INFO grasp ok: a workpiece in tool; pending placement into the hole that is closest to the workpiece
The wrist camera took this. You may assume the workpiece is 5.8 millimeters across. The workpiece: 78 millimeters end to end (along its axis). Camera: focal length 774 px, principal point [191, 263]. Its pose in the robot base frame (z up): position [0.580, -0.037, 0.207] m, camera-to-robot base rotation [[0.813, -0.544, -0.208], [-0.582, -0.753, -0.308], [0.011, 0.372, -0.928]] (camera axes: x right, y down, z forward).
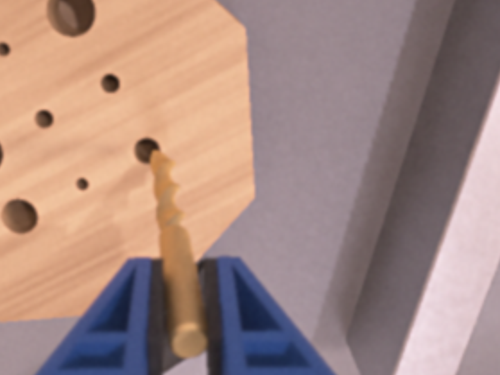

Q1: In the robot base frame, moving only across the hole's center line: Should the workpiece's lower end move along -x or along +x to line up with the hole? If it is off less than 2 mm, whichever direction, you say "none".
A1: -x

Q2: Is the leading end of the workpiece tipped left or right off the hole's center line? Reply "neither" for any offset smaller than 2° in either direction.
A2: left

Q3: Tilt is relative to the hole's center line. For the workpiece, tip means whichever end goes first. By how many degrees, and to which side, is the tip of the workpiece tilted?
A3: 4° to the left

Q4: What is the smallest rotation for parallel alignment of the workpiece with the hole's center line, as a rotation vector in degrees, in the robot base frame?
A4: [-6, 0, 0]

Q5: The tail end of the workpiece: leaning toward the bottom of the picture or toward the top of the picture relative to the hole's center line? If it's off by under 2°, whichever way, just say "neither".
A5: down

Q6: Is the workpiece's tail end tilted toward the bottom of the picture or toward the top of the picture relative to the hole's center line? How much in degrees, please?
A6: down, 5°

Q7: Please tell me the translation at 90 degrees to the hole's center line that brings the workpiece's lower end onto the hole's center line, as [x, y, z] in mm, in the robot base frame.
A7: [-3.1, 2.3, 0.0]

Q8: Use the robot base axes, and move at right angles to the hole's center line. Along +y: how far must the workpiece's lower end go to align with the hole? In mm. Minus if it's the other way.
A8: 2.3

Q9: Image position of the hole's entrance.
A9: [147, 151]

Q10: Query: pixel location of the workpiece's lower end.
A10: [162, 159]

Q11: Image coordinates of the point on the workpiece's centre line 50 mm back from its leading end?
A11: [176, 255]

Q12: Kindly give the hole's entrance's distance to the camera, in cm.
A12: 18.7 cm

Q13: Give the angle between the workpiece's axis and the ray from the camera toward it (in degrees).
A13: 19°

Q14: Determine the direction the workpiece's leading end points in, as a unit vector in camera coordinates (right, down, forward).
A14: [-0.08, -0.45, 0.89]

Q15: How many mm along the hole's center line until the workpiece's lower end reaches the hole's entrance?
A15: Can't tell exactly when looking along the axis: roughly 0 to 17 mm. A side view would settle it.

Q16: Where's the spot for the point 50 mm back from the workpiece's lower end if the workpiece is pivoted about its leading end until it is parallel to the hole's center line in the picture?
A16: [155, 232]

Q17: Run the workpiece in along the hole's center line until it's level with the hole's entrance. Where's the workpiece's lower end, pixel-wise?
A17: [163, 151]
